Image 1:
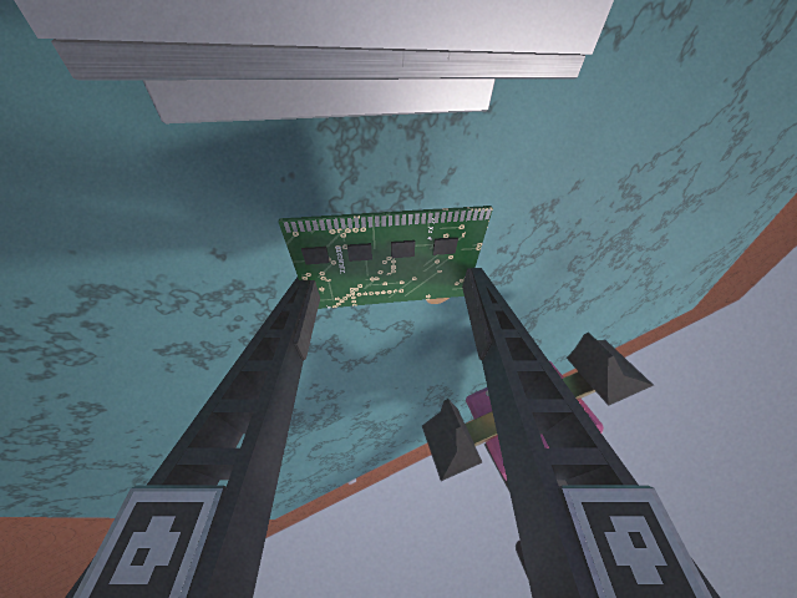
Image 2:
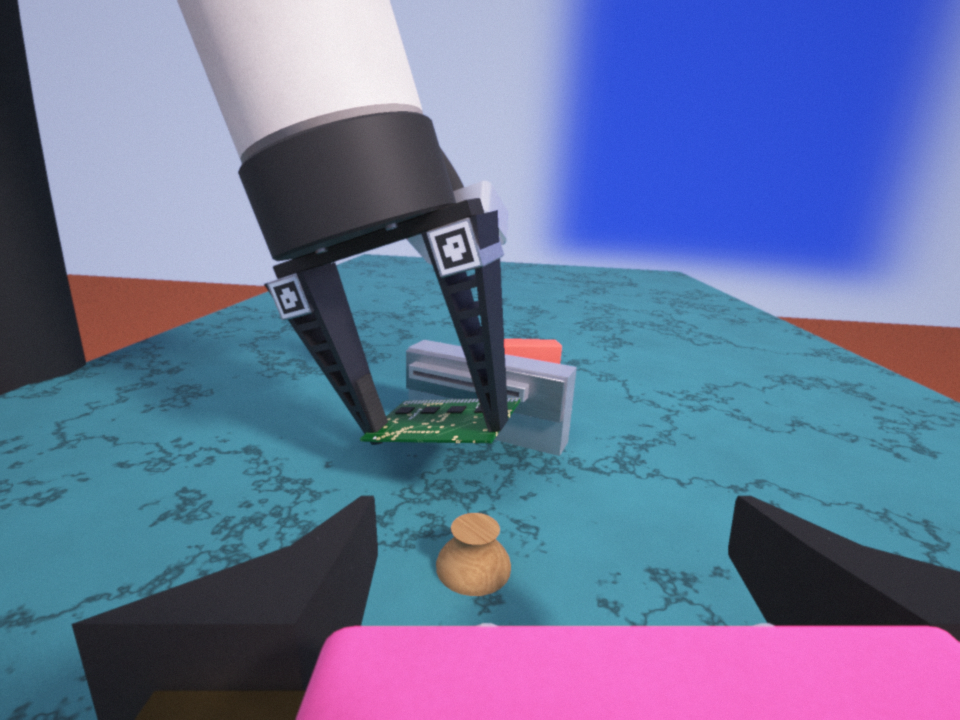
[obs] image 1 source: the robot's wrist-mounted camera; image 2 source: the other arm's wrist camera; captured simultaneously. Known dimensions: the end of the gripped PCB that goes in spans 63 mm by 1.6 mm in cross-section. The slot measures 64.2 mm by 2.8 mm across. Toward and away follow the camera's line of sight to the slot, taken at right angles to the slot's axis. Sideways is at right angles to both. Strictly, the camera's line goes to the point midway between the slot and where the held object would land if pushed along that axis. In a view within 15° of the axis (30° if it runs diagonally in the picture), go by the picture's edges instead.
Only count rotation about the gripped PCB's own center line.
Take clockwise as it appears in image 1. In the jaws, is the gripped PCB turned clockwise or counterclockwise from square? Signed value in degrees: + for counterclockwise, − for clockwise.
6

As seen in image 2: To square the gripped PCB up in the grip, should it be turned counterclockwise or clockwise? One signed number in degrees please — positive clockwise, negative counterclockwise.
-6

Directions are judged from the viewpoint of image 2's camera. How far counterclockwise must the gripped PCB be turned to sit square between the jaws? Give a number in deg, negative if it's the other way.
6

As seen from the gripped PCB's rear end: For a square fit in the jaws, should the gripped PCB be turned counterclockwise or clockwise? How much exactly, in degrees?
counterclockwise, 6°
